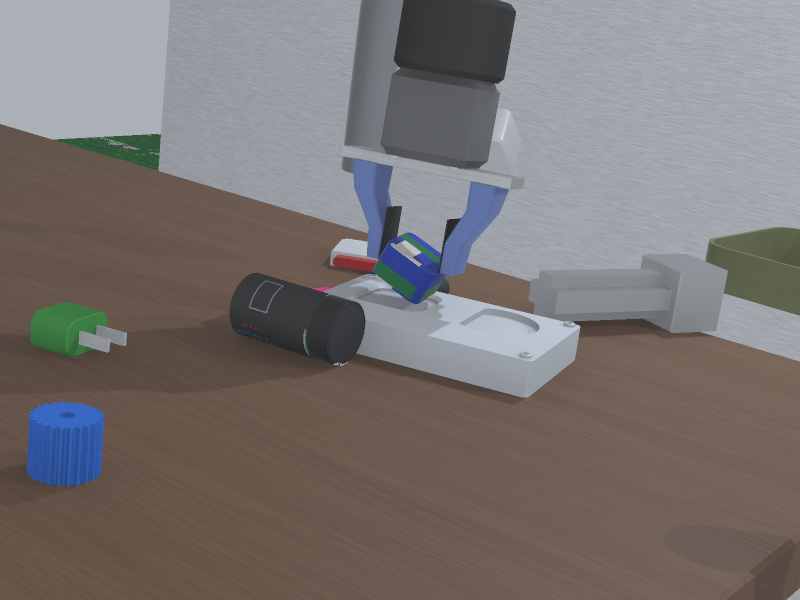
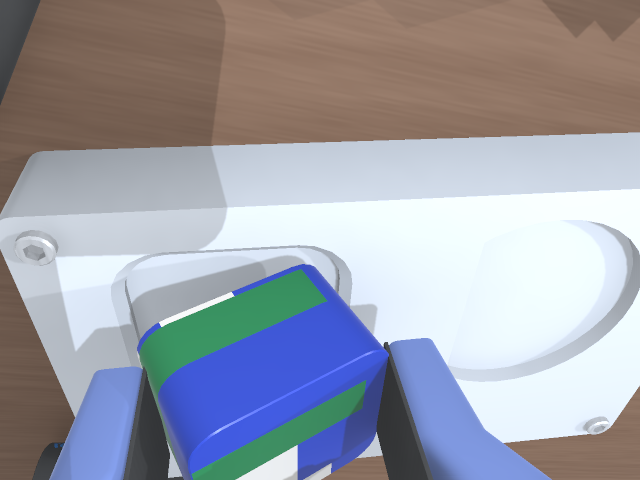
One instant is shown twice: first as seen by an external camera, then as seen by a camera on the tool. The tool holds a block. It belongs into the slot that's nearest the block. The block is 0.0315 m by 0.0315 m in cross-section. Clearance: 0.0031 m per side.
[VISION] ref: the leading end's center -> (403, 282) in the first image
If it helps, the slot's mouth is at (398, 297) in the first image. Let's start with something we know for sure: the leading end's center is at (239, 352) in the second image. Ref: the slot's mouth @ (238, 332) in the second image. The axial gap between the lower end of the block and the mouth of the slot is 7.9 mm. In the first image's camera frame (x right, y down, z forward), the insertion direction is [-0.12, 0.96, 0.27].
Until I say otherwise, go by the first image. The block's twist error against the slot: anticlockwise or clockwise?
The twist error is anticlockwise.
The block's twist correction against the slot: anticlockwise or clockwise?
The twist correction is clockwise.
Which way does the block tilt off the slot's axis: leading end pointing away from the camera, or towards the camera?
away
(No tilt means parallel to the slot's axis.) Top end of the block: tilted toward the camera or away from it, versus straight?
Toward
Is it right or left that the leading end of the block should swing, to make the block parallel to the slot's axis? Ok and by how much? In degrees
right, 21.7 degrees
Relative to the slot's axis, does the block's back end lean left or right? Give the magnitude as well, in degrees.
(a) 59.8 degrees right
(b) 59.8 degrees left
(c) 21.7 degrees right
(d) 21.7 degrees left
c
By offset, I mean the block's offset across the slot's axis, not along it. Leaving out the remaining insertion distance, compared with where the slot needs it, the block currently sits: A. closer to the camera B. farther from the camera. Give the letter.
B
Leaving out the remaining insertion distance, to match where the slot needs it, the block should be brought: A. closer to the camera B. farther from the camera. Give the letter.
A
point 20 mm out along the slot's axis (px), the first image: (402, 261)
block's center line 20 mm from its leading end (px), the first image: (421, 253)
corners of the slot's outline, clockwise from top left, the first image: (352, 296), (382, 283), (443, 298), (415, 312)
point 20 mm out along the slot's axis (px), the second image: (240, 428)
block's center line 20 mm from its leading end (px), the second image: (297, 447)
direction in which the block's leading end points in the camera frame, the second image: [-0.53, -0.58, 0.62]
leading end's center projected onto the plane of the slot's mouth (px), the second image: (238, 318)
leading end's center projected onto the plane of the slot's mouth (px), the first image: (401, 296)
